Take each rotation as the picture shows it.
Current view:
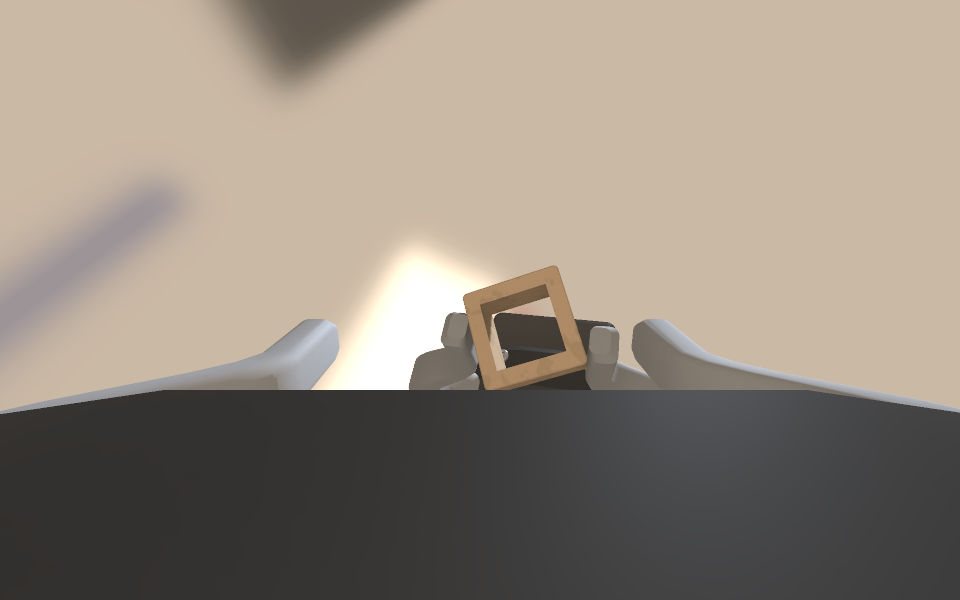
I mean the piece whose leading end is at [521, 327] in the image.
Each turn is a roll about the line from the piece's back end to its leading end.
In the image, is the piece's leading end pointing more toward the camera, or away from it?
toward
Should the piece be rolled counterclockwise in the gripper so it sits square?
no
